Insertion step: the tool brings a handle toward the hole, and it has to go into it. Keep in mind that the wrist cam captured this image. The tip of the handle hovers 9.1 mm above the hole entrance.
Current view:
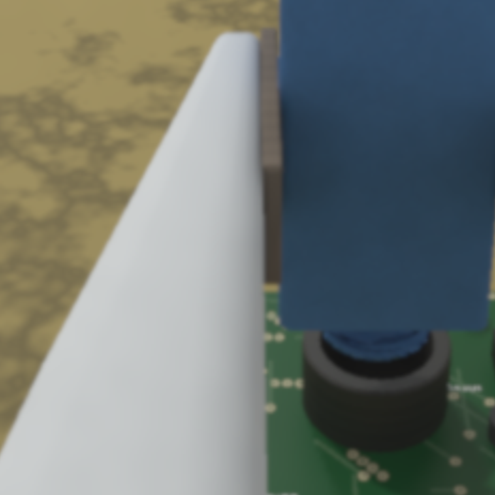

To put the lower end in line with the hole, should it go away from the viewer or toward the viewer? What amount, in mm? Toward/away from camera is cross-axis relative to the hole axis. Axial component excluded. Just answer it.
8 mm away
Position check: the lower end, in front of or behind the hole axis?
In front
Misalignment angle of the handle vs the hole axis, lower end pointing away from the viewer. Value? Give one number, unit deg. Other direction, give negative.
0
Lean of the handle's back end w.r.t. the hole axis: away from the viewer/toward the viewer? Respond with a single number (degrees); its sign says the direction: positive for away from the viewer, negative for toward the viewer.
0
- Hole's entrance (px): [376, 340]
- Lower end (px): [374, 324]
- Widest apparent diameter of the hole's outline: 115 px
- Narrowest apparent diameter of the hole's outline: 76 px
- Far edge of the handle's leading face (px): [375, 292]
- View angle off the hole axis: 50°
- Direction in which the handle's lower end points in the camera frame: [0.00, 0.90, 0.43]
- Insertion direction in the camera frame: [0.00, 0.90, 0.43]
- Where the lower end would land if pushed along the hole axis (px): [372, 375]
